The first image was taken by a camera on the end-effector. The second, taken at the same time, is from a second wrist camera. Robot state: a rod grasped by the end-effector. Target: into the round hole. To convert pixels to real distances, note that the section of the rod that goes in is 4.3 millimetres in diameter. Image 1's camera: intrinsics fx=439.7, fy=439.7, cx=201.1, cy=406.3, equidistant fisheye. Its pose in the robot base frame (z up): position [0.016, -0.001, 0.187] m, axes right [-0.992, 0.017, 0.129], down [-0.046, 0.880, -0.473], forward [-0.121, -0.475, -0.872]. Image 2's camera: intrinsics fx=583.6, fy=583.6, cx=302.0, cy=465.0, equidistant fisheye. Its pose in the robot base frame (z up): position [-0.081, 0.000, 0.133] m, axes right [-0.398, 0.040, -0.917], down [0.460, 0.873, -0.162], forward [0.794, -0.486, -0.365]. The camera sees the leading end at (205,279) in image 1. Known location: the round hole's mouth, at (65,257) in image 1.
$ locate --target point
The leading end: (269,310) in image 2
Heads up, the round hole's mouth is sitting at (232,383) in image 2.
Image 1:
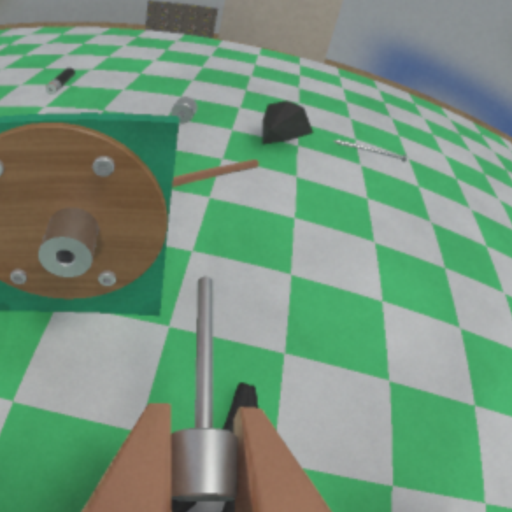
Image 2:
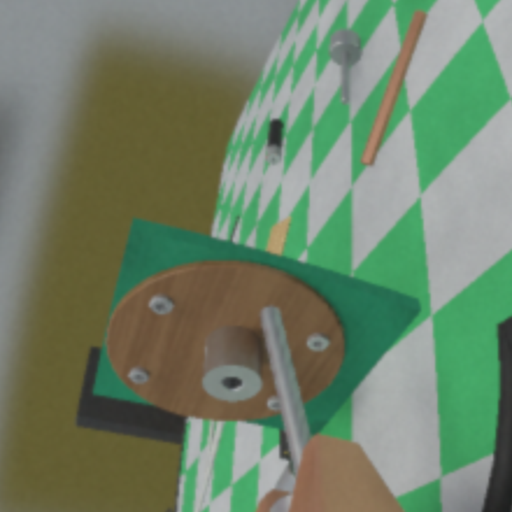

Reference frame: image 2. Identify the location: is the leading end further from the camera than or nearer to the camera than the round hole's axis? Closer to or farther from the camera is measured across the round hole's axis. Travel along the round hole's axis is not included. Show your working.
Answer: Image 2: leading end at (269,310), round hole at (232,383)
Image 1: leading end at (205,279), round hole at (65,257)
Let g be the gap along the axis, d the offset away from image 2's camera, and s the offset to the right in image 2
s ≈ 8.6 mm
In image 2 it looks -15.8 mm out along the axis: 0.8 g + 0.6 d - 0.02 s = -15.8
In image 1 it looks 38.1 mm across the axis (right is positive): -0.81 d + 0.58 s = 38.1
Solving: g = 11.1 mm, d = -40.9 mm
Answer: Nearer

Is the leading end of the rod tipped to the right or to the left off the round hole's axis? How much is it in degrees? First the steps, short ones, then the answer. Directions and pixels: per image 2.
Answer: Leading end at (269,310)
30 mm back along its center line: (297,433)
If it were straight, that would be at (270,429)
The difference has a component of 28.2 px to the right
At about 5.42 px/mm, that's 28.2 / 5.42 = 5.2 mm
Its back end leans asin(5.2 / 30) = 10° that way, so its leading end points to the left
Answer: Left, 10 degrees

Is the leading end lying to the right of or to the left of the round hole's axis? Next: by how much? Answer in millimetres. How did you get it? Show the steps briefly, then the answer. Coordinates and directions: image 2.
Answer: Leading end at (269,310), round hole at (232,383)
Gap along the axis ≈ 11.2 mm
Pushed straight in, it lands at (269,276)
Its miss has a component of 34.1 px to the right
Scale that way ≈ 3.98 px/mm
Offset = 34.1 / 3.98 = 8.6 mm
Answer: Right, 8.6 mm

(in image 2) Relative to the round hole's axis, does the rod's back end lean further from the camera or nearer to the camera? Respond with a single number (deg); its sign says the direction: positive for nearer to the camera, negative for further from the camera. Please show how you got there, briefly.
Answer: If it were straight, the rod would be seen about 46° from end-on
It's seen about 51° from end-on
Its back end leans 51 - 46 = 5° further from the camera, so its leading end points nearer to the camera
Answer: -5

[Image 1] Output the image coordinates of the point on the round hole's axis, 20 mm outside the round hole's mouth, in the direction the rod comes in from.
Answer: (52,307)

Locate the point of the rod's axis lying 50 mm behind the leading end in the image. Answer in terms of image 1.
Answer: (203,461)

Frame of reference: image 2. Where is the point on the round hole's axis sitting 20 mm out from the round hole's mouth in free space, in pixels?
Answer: (230,445)

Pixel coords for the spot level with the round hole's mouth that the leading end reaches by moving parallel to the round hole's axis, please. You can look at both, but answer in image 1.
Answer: (204,252)
